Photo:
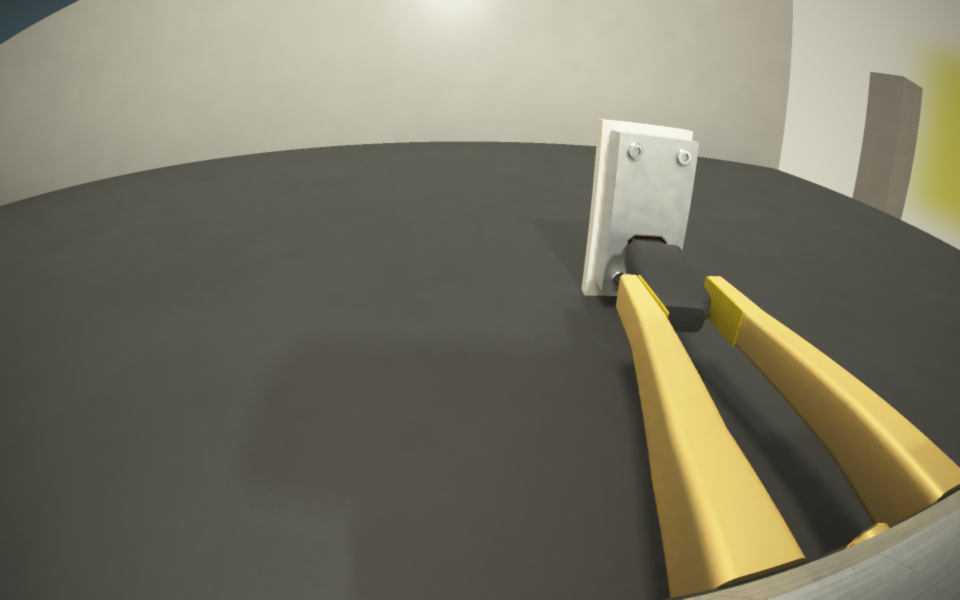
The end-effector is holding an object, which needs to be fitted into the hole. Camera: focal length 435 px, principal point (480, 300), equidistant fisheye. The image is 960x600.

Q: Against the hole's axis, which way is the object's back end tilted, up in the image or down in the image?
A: Down
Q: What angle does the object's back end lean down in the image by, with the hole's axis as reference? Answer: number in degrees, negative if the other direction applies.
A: 2
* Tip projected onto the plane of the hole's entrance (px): (644, 243)
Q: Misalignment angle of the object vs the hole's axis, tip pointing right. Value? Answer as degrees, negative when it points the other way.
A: 10
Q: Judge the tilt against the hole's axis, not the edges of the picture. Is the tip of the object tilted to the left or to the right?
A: The tip is tilted to the right.
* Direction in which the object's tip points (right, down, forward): [0.18, -0.47, 0.86]
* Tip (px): (648, 247)
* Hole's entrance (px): (647, 242)
